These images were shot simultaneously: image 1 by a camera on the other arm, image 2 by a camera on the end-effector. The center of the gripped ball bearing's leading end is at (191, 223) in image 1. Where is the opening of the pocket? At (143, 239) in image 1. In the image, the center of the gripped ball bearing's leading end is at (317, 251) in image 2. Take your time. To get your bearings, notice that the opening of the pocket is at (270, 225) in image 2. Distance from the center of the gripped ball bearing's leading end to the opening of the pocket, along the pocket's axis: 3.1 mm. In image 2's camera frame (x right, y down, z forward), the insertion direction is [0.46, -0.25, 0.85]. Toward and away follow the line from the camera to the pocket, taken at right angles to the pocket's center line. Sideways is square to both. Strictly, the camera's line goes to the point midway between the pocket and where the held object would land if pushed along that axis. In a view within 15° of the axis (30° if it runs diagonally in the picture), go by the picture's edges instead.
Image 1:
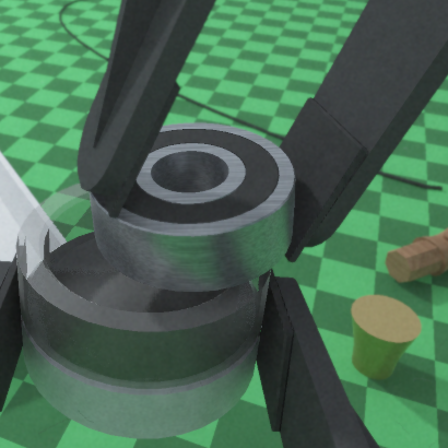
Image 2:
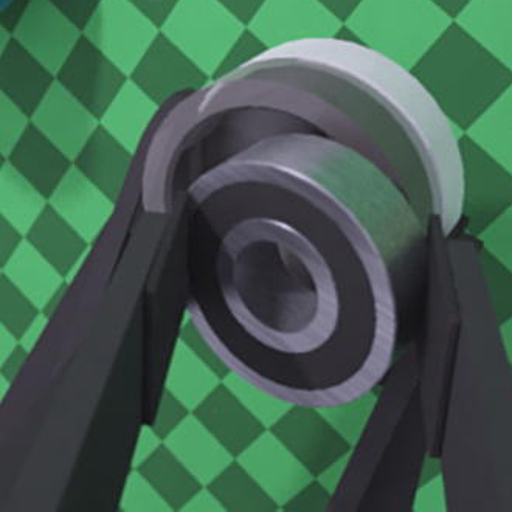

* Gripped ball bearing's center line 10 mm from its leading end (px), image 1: (190, 183)
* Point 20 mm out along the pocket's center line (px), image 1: (147, 156)
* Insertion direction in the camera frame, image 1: [-0.01, 0.88, 0.47]
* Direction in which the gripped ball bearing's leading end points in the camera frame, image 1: [0.09, 0.86, 0.49]
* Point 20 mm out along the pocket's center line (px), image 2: (212, 279)
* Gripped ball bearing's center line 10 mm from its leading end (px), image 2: (285, 277)
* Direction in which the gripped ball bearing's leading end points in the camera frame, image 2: [0.56, -0.24, 0.79]
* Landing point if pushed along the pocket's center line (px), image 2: (324, 242)
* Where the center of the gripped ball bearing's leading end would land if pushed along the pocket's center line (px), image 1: (190, 235)

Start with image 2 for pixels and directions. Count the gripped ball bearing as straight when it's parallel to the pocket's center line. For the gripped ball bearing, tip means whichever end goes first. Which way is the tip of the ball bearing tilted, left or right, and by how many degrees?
Right, 5 degrees

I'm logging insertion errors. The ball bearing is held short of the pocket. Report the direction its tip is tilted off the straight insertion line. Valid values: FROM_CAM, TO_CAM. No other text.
TO_CAM

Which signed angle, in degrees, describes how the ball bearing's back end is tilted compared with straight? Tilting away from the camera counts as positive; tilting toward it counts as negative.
+4°

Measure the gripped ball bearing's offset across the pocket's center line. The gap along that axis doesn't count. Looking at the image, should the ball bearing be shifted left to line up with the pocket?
Yes

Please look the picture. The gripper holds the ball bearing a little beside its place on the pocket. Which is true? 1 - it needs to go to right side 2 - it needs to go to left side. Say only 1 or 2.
2
